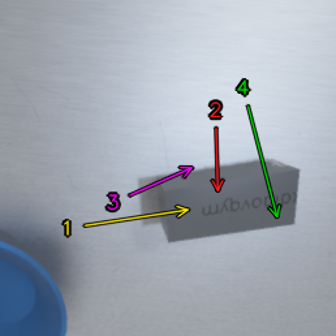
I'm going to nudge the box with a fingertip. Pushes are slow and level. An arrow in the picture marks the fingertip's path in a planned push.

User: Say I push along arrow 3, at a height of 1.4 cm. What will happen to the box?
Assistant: It slides, and turns clockwise by about 20° (seen from above).
